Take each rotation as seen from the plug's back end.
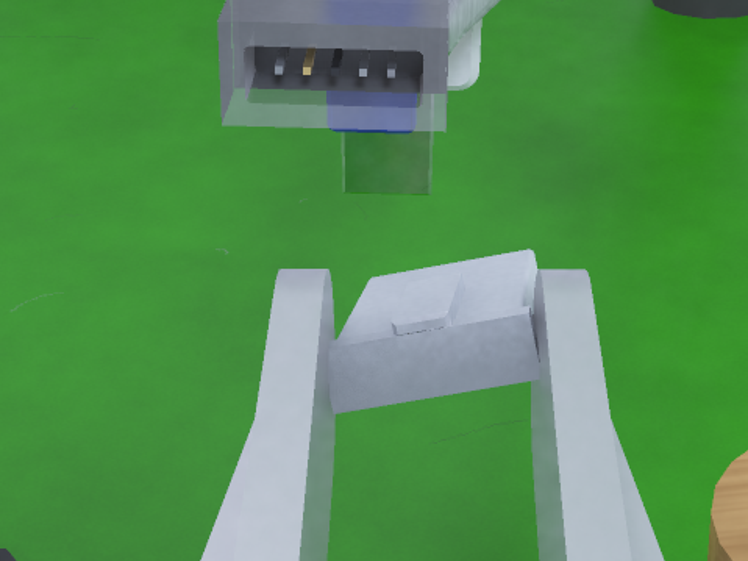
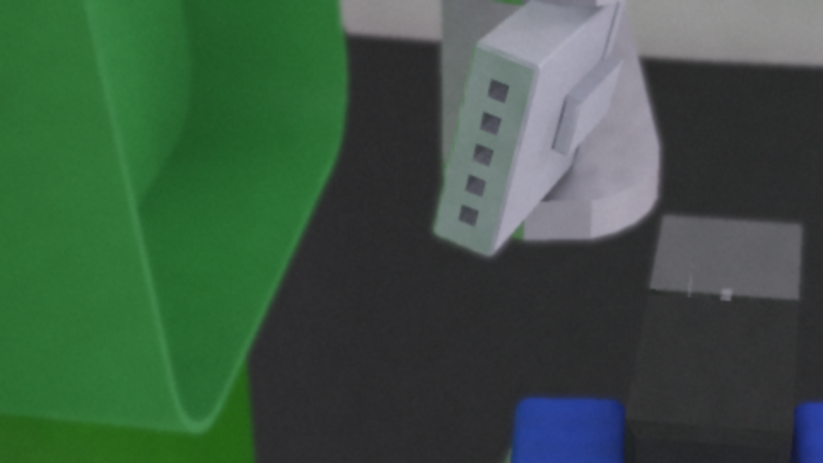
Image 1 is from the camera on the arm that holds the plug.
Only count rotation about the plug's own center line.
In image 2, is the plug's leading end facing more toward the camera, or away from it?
Toward
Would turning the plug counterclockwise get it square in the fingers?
No
